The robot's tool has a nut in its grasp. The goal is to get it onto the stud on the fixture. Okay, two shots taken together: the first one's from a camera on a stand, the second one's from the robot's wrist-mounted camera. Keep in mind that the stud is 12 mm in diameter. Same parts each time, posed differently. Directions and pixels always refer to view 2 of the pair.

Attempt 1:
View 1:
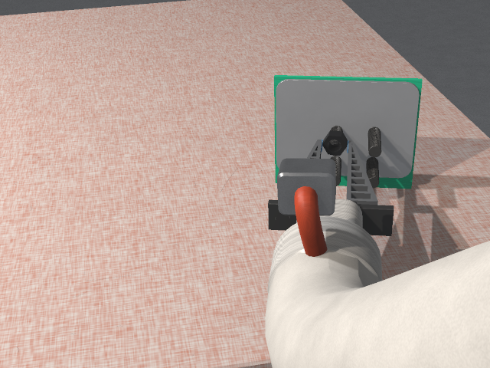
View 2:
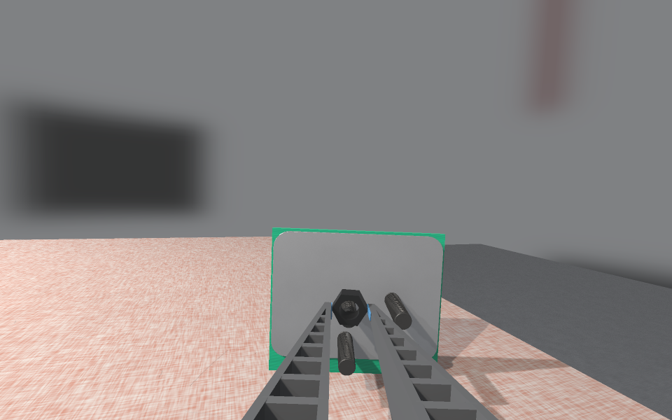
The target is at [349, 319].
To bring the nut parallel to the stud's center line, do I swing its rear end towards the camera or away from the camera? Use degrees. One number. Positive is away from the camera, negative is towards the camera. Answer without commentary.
-1
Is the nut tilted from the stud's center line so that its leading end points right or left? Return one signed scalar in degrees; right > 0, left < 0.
7
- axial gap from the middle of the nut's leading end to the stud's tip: 1.3 mm

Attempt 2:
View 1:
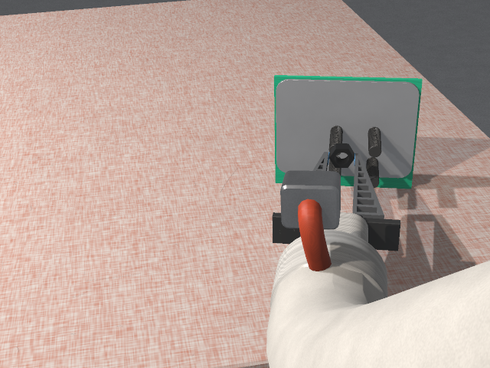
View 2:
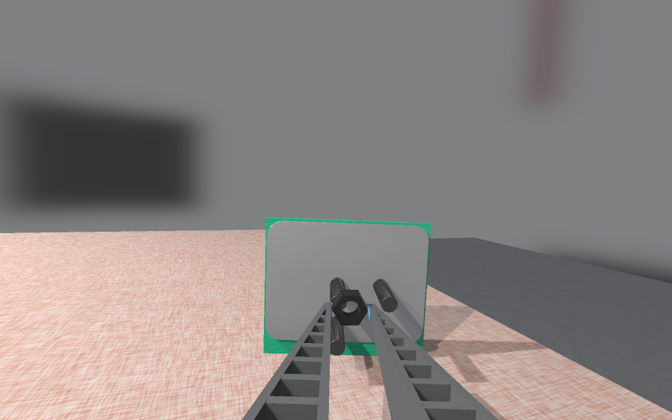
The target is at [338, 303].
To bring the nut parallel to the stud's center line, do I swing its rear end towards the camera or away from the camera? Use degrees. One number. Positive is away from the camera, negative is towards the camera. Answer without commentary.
-3
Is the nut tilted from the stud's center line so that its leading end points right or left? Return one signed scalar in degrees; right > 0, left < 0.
-1
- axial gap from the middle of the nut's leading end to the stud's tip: 14.4 mm

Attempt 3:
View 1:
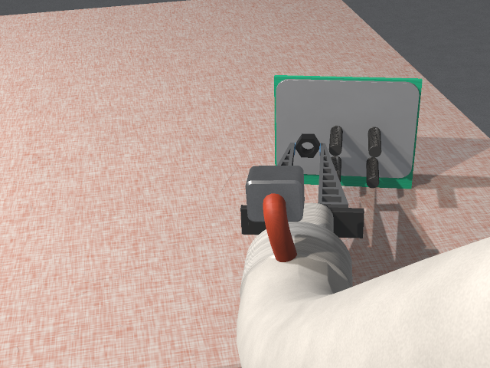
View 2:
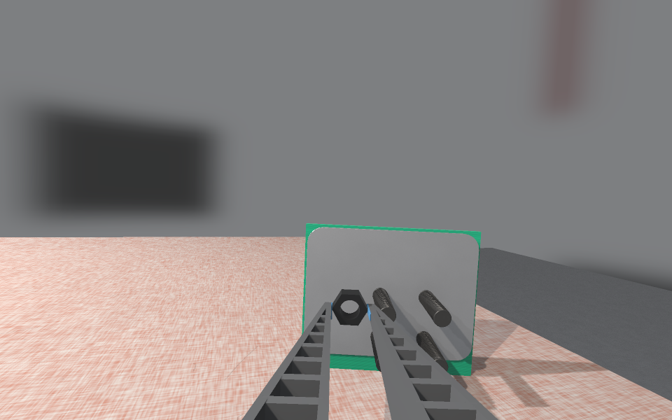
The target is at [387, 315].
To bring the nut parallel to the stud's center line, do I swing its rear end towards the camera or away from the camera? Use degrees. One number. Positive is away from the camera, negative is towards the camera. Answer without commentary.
0
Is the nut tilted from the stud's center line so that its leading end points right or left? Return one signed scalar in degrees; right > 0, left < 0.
0
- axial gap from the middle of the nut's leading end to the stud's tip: 0.2 mm
